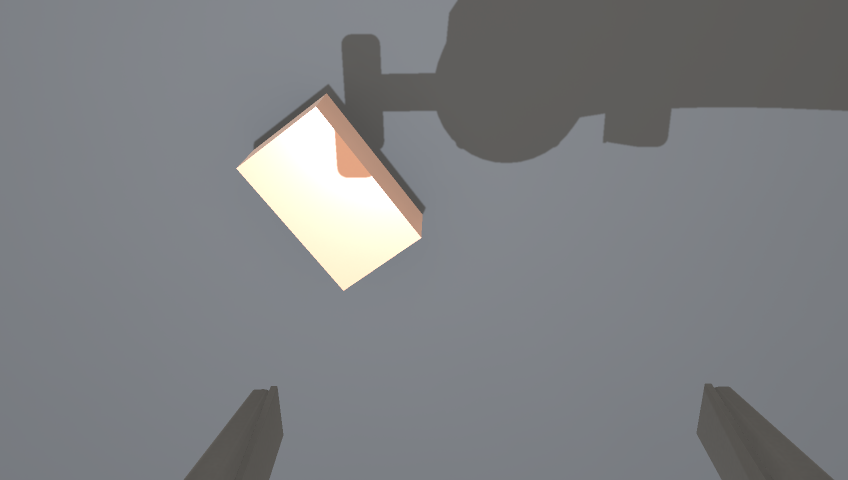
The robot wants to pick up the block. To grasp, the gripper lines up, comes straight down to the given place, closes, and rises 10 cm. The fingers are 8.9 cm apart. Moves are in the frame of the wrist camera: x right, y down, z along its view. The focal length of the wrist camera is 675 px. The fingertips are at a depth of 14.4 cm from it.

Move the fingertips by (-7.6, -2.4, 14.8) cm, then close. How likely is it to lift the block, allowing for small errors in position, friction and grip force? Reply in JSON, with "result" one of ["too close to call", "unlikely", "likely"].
{"result": "unlikely"}

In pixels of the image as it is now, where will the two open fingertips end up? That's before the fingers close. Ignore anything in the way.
(177, 268) and (382, 266)
